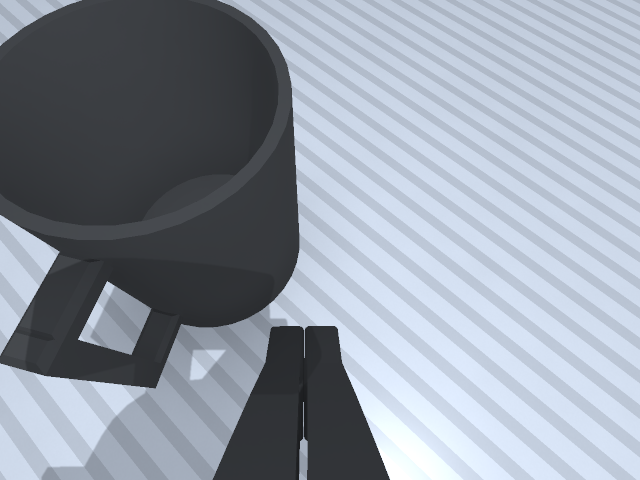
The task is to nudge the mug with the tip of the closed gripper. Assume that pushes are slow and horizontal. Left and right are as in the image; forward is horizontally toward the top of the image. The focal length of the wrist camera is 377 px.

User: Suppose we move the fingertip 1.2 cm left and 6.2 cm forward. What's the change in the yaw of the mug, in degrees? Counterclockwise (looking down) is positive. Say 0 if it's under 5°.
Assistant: 28

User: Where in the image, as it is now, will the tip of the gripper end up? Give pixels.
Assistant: (271, 162)

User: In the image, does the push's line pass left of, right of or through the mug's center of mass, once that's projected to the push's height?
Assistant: Right of it

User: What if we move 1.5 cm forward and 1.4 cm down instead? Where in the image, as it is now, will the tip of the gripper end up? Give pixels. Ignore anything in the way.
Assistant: (306, 310)

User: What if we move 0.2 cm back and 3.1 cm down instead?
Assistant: (305, 369)

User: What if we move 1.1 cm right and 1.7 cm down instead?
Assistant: (339, 359)

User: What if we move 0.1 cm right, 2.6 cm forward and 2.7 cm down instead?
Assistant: (308, 288)
